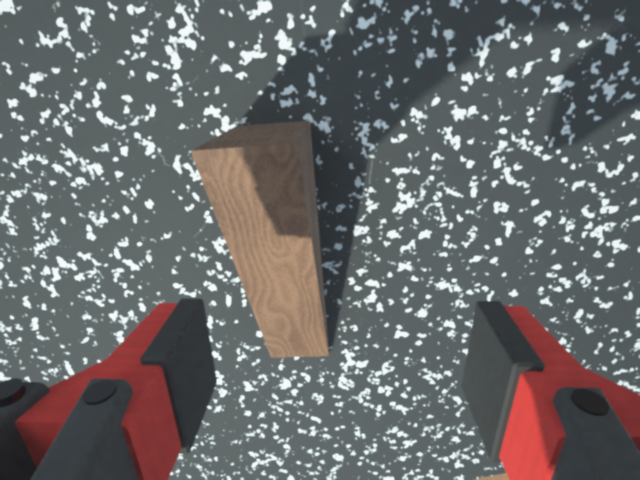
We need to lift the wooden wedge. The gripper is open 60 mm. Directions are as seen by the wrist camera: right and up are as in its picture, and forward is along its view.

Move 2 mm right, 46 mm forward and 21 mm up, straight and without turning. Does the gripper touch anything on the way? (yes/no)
yes

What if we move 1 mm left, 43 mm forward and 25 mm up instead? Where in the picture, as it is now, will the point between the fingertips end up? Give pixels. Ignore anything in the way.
(328, 236)

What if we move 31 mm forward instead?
(332, 317)
